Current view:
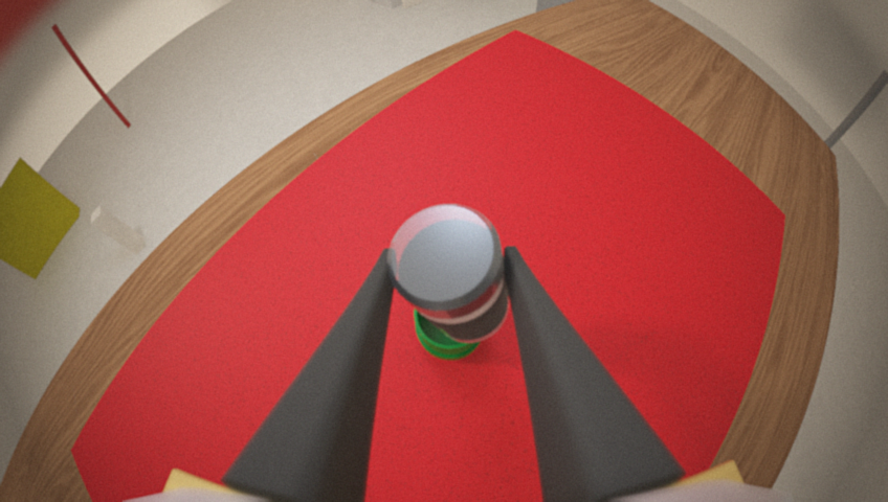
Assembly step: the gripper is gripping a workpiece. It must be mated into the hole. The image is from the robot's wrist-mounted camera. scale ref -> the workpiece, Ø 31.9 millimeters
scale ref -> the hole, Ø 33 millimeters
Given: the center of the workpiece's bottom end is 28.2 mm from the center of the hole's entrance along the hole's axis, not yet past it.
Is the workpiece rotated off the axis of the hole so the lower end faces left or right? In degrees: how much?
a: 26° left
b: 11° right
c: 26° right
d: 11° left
b
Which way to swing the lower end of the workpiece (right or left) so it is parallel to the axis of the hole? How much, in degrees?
11° left
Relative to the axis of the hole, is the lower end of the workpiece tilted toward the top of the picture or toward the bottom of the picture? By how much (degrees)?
1° down
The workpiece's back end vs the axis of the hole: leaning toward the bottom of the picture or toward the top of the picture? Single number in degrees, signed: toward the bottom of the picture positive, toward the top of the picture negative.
-1
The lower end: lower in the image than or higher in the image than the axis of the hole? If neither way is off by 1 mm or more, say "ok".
lower
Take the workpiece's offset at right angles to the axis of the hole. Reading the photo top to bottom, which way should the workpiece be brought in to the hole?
Toward the top
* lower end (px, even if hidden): [470, 305]
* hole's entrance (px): [449, 312]
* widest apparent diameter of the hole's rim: 66 px
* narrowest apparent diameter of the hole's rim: 63 px
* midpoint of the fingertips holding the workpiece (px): [450, 257]
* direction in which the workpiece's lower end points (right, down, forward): [0.22, 0.42, 0.88]
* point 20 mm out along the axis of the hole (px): [449, 302]
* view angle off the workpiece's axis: 18°
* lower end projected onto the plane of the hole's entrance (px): [467, 320]
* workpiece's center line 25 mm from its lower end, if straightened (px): [474, 286]
